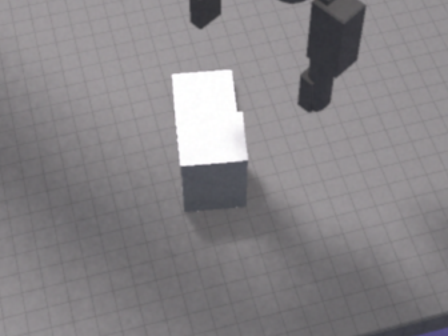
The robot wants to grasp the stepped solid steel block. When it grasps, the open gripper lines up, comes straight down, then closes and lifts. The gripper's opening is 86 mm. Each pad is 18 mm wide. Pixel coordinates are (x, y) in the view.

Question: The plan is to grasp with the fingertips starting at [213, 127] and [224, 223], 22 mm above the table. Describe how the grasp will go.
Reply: It's held firmly, and lifts cleanly.
